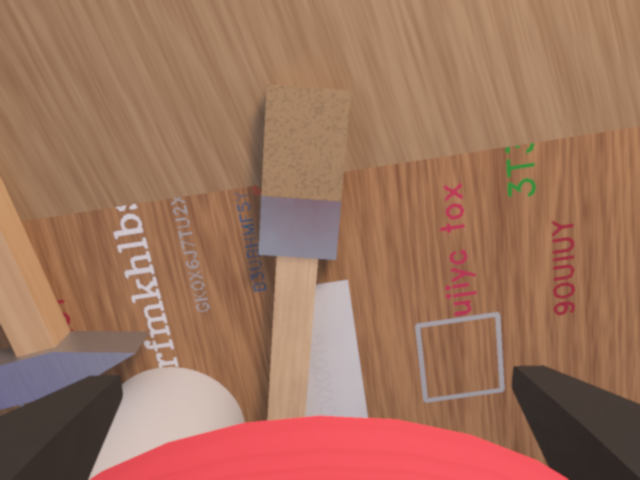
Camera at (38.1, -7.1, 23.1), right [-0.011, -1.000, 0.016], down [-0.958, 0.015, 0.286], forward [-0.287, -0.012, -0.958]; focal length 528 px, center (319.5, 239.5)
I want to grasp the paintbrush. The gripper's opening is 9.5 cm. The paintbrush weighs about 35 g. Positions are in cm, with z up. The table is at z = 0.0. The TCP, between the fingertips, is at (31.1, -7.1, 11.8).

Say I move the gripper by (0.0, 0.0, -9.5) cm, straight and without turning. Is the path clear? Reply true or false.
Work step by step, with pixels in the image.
Path of the gripper's tip: (317, 380) to (315, 256)
Height above the table: 11.8 cm to 2.3 cm
Nothing is in the way.
Answer: true

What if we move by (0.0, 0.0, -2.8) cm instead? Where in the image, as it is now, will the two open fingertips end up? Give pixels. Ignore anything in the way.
(154, 332) and (477, 325)

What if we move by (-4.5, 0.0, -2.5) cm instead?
(166, 466) and (469, 459)
